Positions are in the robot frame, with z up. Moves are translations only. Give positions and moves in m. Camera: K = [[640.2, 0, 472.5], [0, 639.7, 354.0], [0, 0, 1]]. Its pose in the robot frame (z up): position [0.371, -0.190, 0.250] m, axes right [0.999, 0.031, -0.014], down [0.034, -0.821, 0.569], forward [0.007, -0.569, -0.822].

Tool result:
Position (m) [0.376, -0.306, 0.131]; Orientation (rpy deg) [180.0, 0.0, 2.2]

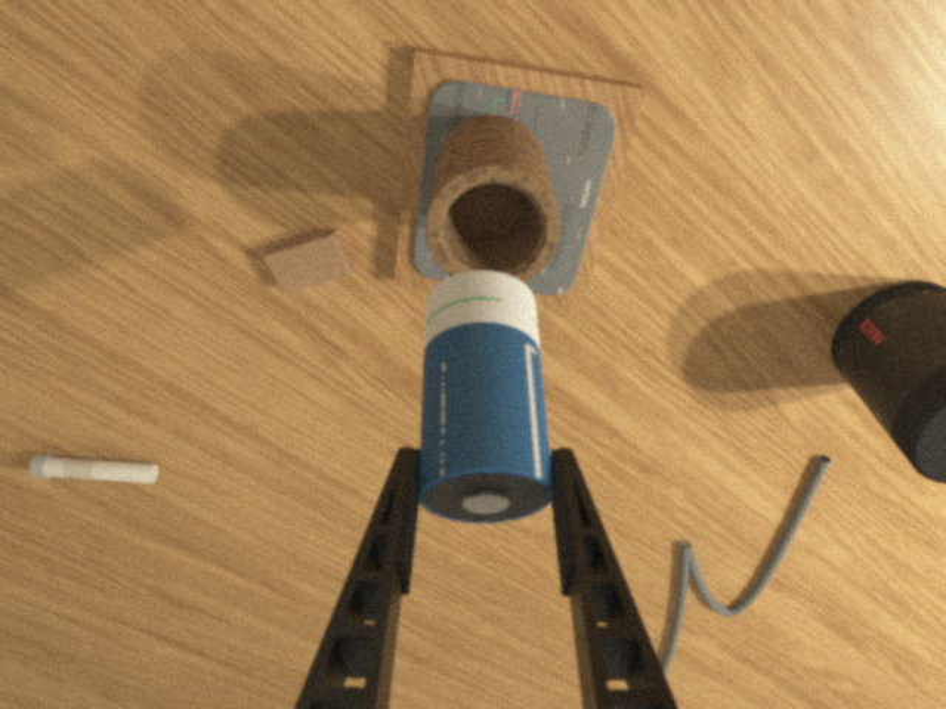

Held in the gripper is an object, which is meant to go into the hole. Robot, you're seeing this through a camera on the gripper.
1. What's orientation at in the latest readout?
[180.0, 0.0, 2.2]

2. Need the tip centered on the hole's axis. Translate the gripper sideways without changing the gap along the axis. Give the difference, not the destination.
[0.004, 0.007, 0.000]

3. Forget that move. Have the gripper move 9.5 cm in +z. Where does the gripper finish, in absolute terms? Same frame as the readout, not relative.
[0.376, -0.306, 0.226]
